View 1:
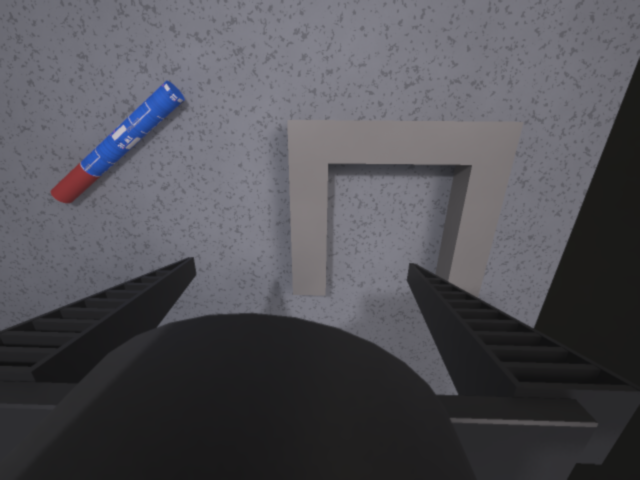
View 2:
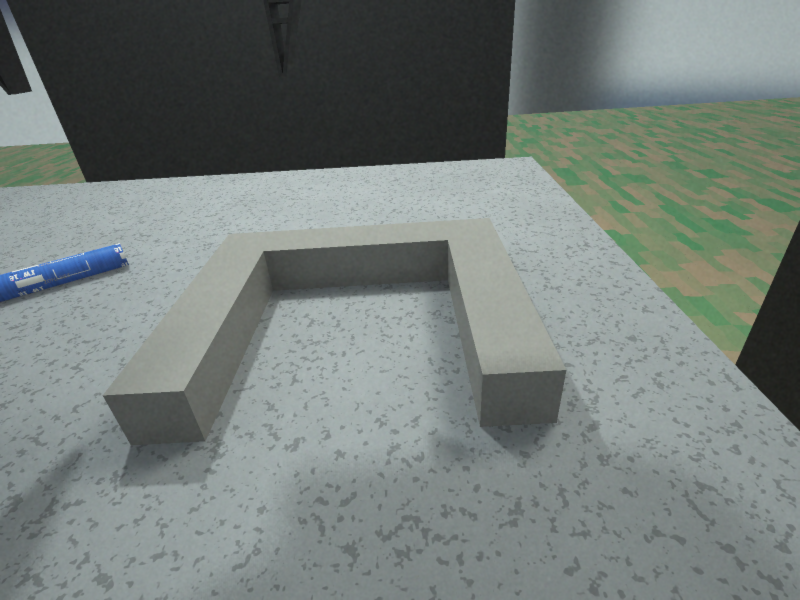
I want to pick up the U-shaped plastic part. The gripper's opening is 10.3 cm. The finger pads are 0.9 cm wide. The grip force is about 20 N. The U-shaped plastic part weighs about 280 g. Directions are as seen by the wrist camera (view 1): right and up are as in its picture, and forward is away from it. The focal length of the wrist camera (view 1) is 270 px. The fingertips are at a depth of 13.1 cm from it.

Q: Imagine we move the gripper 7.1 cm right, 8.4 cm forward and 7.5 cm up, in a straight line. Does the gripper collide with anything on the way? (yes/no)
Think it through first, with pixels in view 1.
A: Path of the gripper's tip: (301, 268) to (397, 163)
Height above the table: 11.9 cm to 1.3 cm
After 11.6 cm, a finger hits the U-shaped plastic part at (318, 164).
Answer: yes
